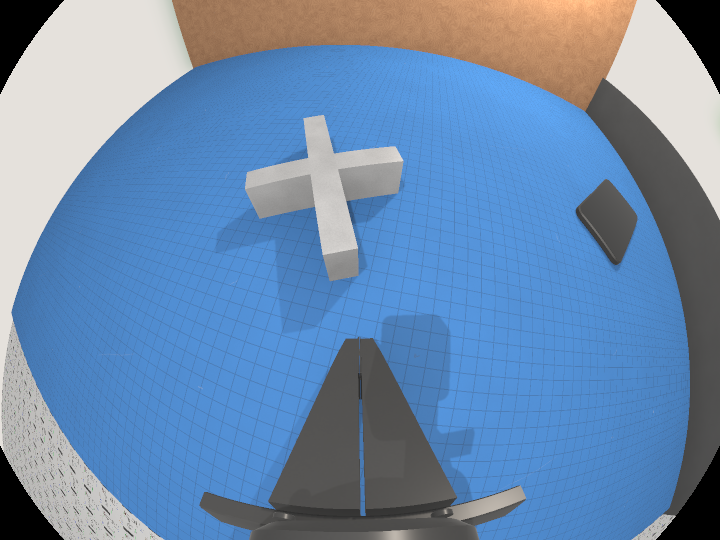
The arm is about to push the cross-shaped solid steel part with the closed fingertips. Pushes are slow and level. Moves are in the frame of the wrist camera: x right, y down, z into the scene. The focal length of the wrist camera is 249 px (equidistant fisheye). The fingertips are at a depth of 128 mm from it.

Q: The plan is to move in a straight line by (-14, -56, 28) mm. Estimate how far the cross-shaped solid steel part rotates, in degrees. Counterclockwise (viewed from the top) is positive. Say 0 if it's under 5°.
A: 0

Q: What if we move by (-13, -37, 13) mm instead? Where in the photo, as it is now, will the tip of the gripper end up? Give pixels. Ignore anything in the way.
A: (335, 280)

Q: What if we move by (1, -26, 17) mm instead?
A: (361, 298)

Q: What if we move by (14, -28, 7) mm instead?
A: (385, 296)
